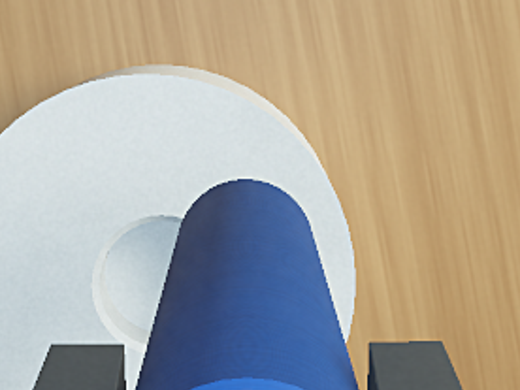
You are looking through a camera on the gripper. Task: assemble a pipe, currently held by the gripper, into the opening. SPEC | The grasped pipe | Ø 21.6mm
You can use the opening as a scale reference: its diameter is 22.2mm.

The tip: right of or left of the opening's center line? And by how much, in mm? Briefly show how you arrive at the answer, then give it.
Tip at (245, 247), opening at (162, 285)
Gap along the axis ≈ 22.0 mm
Pushed straight in, it lands at (245, 223)
Its miss has a component of 83.1 px right
Scale that way ≈ 5.74 px/mm
Offset = 83.1 / 5.74 = 14.5 mm
Answer: Right, 14.5 mm

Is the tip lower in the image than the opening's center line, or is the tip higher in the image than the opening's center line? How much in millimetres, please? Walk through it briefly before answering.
Tip at (245, 247), opening at (162, 285)
Gap along the axis ≈ 22.0 mm
Pushed straight in, it lands at (245, 223)
Its miss has a component of 62.6 px up in the image
Scale that way ≈ 5.73 px/mm
Offset = 62.6 / 5.73 = 10.9 mm
Answer: Higher, 10.9 mm

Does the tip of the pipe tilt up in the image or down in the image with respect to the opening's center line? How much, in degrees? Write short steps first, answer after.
Tip at (245, 247)
50 mm back along its center line: (246, 328)
If it were straight, that would be at (246, 328)
The difference has a component of 0.0 px up in the image
At about 8.42 px/mm, that's 0.0 / 8.42 = 0.0 mm
Its rear end leans asin(0.0 / 50) = 0° that way
Answer: 0°

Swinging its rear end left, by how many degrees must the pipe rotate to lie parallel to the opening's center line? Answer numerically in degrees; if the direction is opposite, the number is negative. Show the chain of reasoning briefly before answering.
Tip at (245, 247)
50 mm back along its center line: (246, 328)
If it were straight, that would be at (246, 328)
The difference has a component of 0.0 px left
At about 8.45 px/mm, that's 0.0 / 8.45 = 0.0 mm
Its rear end leans asin(0.0 / 50) = 0° that way
Answer: 0

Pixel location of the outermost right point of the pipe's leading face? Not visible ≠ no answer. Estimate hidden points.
(313, 247)

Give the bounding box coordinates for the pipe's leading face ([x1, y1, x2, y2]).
[177, 179, 313, 315]

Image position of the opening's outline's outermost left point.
(98, 285)

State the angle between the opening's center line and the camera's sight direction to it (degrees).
13°
